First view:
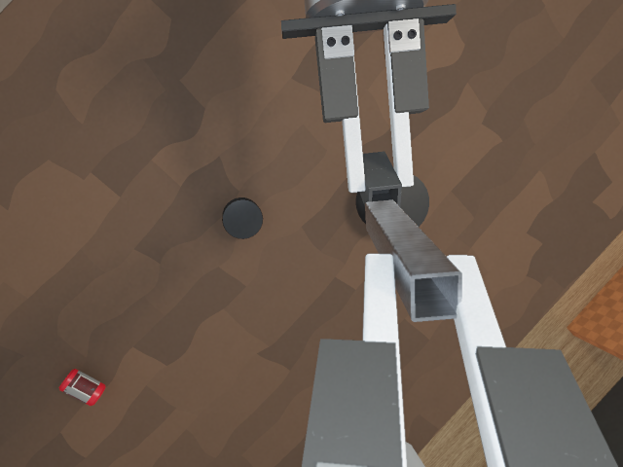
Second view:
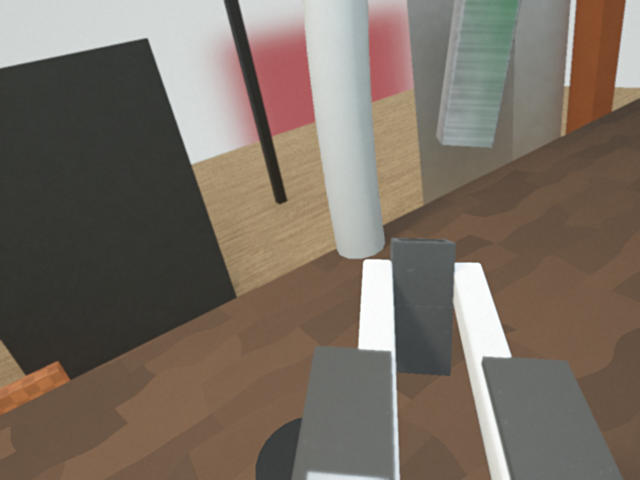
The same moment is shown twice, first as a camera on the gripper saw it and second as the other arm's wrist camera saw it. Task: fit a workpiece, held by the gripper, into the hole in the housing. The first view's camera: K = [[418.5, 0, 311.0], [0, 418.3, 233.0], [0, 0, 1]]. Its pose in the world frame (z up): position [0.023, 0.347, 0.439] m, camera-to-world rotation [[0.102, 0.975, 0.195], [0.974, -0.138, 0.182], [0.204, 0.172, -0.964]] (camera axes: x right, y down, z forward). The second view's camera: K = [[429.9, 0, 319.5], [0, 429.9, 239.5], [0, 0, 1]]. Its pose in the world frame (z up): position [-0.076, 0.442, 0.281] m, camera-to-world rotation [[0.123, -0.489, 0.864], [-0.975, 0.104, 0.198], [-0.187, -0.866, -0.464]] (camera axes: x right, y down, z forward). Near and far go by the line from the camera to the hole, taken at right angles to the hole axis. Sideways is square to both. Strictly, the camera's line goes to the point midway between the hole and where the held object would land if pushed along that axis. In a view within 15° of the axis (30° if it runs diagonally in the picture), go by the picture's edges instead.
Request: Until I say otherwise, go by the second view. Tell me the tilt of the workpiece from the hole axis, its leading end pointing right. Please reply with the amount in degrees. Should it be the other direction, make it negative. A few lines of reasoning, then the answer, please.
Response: Leading end at (463, 141)
30 mm back along its center line: (480, 33)
If it were straight, that would be at (467, 41)
The difference has a component of 11.2 px right
At about 3.63 px/mm, that's 11.2 / 3.63 = 3.1 mm
Its rear end leans asin(3.1 / 30) = 6° that way, so its leading end points left
So: -6

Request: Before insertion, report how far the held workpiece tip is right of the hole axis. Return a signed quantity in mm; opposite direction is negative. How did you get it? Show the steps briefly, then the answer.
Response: Leading end at (463, 141), hole at (421, 240)
Gap along the axis ≈ 31.6 mm
Pushed straight in, it lands at (459, 243)
Its miss has a component of 38.2 px right
Scale that way ≈ 3.15 px/mm
Offset = 38.2 / 3.15 = 12.1 mm
So: 12.1

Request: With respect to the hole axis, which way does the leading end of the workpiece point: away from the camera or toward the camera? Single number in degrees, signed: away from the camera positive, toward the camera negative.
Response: 20

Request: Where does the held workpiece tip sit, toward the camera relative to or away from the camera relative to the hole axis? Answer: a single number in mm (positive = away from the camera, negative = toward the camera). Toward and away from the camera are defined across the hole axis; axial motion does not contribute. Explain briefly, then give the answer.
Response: The second view: leading end at (463, 141), hole at (421, 240)
The first view: leading end at (380, 215), hole at (384, 200)
Let g be the gap along the axis, d the offset away from the second view's camera, and s the offset to the right in the second view
s ≈ 12.1 mm
In the second view it looks 31.0 mm out along the axis: 1.0 g + 0.05 d = 31.0
In the first view it looks 5.9 mm out along the axis: 0.59 g + 0.7 d - 0.4 s = 5.9
Solving: g = 31.6 mm, d = -11.3 mm
So: -11.3

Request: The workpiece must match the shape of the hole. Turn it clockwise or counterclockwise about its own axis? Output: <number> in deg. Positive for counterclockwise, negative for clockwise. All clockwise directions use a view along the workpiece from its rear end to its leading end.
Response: 0
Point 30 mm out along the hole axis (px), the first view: (397, 230)
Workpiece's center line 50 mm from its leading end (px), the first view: (401, 246)
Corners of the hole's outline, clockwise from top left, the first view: (372, 190), (398, 188), (396, 209), (371, 212)
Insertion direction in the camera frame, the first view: [-0.09, -0.60, 0.80]
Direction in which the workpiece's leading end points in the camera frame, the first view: [-0.01, -0.29, 0.96]
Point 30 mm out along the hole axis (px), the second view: (424, 152)
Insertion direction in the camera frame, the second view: [-0.02, 1.00, 0.06]
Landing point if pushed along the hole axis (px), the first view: (367, 184)
